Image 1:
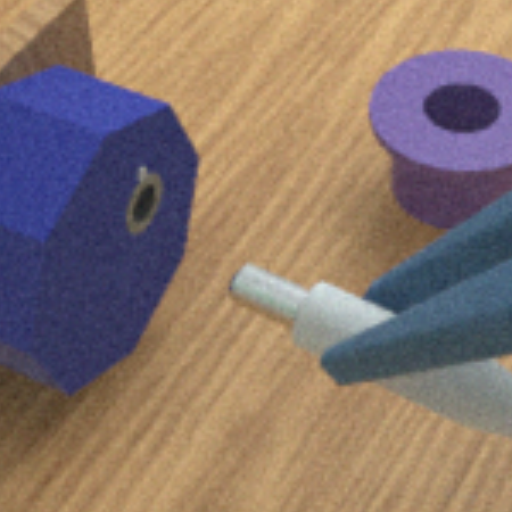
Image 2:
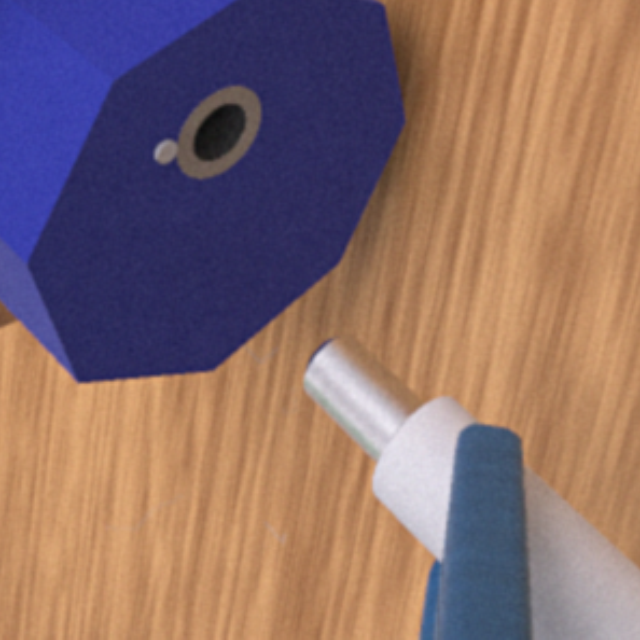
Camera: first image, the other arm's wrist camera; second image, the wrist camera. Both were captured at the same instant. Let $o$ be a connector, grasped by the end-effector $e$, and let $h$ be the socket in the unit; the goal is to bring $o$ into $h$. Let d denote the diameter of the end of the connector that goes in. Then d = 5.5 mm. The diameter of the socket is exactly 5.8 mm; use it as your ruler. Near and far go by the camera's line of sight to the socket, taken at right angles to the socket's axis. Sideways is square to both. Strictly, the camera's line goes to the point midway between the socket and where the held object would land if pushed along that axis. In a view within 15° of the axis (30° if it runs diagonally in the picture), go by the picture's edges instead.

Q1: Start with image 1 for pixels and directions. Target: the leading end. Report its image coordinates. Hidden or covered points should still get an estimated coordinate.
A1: (237, 280)
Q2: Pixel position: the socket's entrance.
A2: (144, 203)
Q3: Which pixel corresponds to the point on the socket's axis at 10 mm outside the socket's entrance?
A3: (205, 227)
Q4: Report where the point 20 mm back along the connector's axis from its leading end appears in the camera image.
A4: (372, 343)
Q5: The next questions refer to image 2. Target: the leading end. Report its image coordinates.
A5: (324, 358)
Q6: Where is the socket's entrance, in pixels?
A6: (219, 132)
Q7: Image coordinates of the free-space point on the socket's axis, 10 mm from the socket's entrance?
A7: (290, 186)
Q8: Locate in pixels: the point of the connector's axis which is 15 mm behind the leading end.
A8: (452, 482)
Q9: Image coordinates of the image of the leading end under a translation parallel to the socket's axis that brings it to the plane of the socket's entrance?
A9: (177, 230)
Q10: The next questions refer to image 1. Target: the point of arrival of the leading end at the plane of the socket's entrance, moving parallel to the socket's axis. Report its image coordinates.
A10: (105, 228)
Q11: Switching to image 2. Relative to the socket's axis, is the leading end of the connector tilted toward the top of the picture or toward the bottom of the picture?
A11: up
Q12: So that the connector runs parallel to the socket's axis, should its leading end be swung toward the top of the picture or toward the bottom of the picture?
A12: down
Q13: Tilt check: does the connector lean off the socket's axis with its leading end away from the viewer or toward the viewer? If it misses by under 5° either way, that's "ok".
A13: ok
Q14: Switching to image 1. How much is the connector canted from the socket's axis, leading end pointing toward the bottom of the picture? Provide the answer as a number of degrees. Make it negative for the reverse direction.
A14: -3
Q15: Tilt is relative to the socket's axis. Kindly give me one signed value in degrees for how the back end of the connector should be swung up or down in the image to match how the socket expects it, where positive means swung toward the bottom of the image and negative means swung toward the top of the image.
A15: -3°
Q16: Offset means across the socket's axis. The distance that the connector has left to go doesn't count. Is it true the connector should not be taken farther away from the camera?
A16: No
